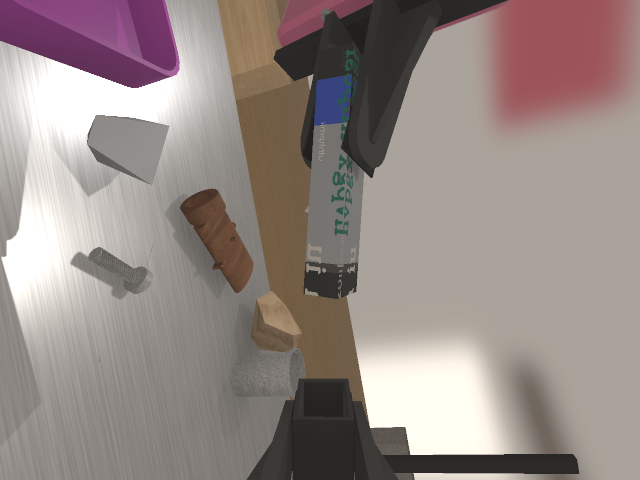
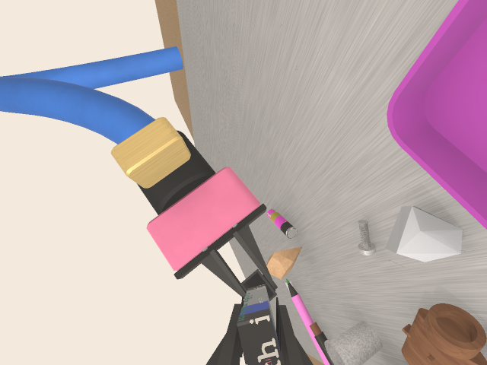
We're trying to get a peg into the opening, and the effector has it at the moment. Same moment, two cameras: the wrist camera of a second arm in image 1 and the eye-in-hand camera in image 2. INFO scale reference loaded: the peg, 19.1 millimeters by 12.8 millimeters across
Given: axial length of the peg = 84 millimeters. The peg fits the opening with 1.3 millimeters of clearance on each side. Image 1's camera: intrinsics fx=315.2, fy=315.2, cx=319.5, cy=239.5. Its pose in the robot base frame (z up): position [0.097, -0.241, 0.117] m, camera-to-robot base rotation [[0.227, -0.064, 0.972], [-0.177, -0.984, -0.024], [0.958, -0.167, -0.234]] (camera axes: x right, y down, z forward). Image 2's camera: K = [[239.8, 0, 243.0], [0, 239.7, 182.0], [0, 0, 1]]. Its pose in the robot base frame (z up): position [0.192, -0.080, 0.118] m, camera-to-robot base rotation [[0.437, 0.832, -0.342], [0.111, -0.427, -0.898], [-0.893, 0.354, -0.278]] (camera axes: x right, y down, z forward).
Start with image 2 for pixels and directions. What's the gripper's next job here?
Swing the peg's rear end 5° toward the top of the picture, pivoting on its tip. Twist it 25° anticlockwise, as seen from its rear end. Shift the peg 5.3 mm toward the top of the picture. Then guide it straight in.
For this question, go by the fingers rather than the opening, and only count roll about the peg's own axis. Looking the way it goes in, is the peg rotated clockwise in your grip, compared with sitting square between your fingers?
No
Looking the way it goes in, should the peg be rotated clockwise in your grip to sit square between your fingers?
Yes
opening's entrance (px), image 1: (323, 396)
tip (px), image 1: (331, 292)
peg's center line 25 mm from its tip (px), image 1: (335, 224)
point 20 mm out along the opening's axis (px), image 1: (323, 342)
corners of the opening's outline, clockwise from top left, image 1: (303, 380), (343, 381), (347, 416), (299, 415)
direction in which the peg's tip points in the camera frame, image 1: [-0.06, 1.00, 0.00]
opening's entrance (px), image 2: (258, 289)
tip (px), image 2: (259, 300)
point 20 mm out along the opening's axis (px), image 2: (258, 290)
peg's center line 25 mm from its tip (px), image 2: (260, 309)
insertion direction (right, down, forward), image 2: [0.06, 0.35, 0.93]
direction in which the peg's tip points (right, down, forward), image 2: [0.06, 0.27, 0.96]
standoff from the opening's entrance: 36.6 mm
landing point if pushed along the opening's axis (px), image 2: (259, 296)
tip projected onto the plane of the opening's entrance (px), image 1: (330, 389)
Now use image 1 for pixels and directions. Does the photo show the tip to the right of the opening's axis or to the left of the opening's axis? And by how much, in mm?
2.6 mm right
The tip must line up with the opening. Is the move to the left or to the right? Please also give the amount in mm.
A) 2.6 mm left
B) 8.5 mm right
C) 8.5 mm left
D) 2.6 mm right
A
